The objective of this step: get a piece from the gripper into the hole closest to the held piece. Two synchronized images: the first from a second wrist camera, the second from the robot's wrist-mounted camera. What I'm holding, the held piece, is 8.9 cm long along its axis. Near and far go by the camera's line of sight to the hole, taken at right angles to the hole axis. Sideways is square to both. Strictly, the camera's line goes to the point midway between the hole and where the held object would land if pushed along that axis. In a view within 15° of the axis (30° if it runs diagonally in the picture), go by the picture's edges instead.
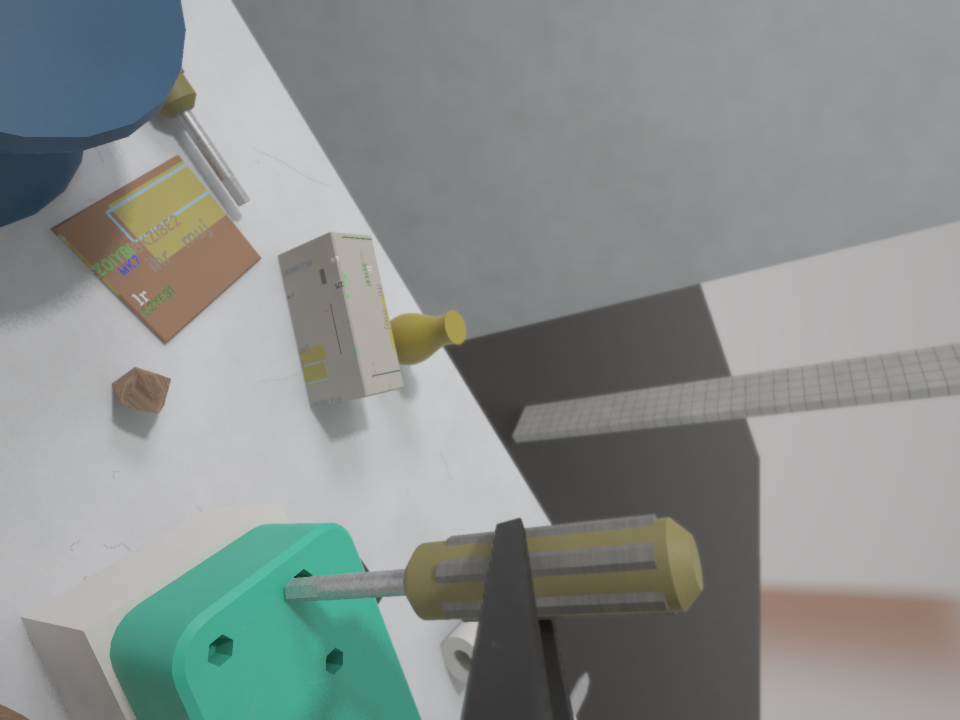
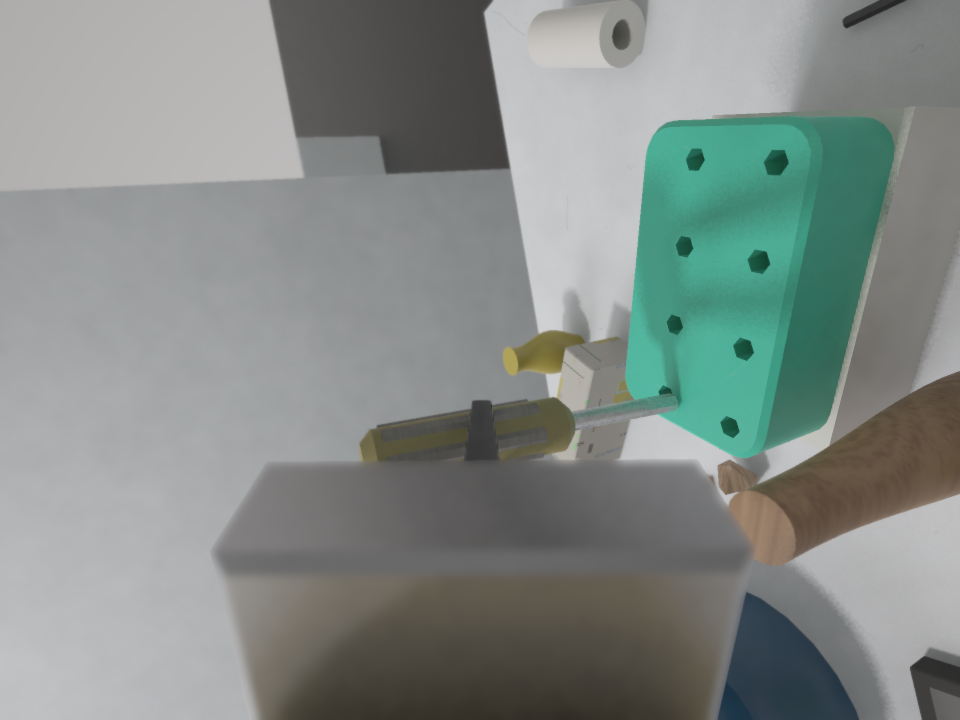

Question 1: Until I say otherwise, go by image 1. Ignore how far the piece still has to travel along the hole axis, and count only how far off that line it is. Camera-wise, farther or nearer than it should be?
Nearer
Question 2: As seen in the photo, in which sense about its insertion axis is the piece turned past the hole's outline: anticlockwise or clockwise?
anticlockwise
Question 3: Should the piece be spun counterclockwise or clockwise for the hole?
Clockwise
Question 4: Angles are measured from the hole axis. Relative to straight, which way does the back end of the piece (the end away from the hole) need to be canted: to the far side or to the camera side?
Camera side
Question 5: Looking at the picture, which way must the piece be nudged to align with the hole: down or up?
Up
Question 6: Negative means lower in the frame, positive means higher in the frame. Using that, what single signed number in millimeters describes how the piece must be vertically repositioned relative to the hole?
+2 mm
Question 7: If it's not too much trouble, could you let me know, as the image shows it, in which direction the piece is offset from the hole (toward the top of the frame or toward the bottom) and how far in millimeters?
Toward the bottom of the frame, 2 mm
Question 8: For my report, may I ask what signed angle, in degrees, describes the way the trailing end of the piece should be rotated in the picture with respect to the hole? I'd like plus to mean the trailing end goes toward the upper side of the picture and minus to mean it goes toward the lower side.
-6°
